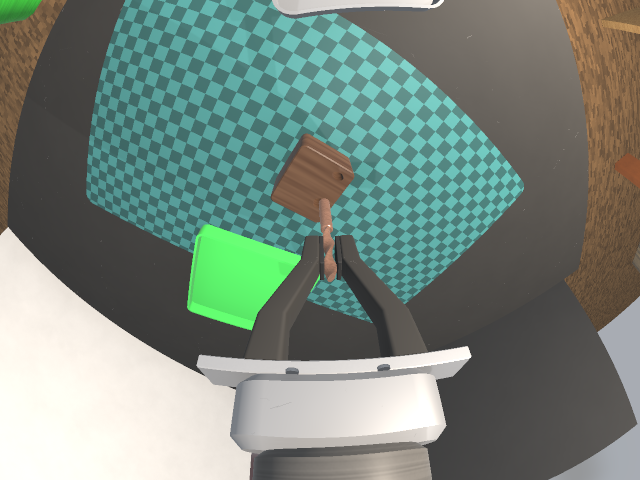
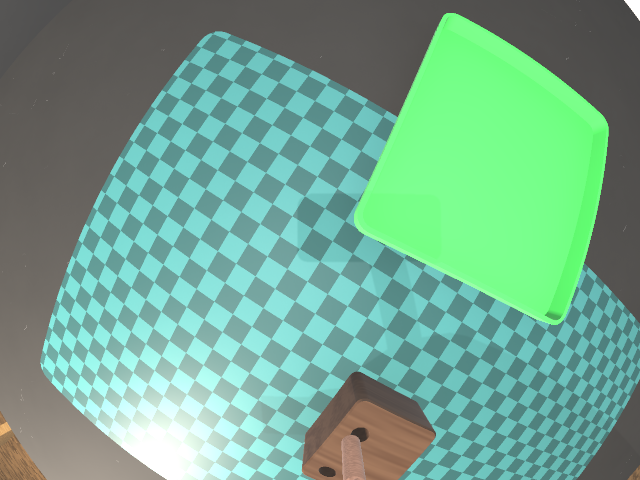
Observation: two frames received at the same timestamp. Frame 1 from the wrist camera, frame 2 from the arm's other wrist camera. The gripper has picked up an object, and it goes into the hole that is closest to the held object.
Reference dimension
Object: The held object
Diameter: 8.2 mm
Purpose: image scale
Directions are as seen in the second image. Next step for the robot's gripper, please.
Swing the object's back end 4.1° to the far side, pivoting on its leading end. Move the object 4.6 mm right and 1.2 mm to the near side. Then slide it straight in.
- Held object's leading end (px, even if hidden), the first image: (324, 202)
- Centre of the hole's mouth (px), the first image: (318, 203)
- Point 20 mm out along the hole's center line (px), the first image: (318, 217)
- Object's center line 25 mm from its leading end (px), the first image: (326, 222)
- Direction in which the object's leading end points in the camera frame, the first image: [-0.05, -0.67, 0.74]
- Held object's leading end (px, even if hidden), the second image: (350, 441)
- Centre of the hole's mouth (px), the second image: (360, 434)
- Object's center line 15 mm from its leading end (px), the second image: (352, 459)
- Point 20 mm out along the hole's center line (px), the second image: (365, 461)
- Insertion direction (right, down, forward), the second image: [0.01, 0.02, 1.00]
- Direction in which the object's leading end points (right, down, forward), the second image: [0.04, 0.09, 1.00]
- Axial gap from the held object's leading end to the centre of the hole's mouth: 2.4 mm
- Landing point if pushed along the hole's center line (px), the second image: (350, 438)
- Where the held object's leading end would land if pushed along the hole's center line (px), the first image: (323, 200)

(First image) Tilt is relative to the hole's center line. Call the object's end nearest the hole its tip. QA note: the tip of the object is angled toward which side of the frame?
Left

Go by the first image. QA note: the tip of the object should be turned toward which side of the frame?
Right

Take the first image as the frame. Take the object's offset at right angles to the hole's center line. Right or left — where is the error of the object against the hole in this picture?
Right

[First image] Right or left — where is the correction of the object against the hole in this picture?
Left
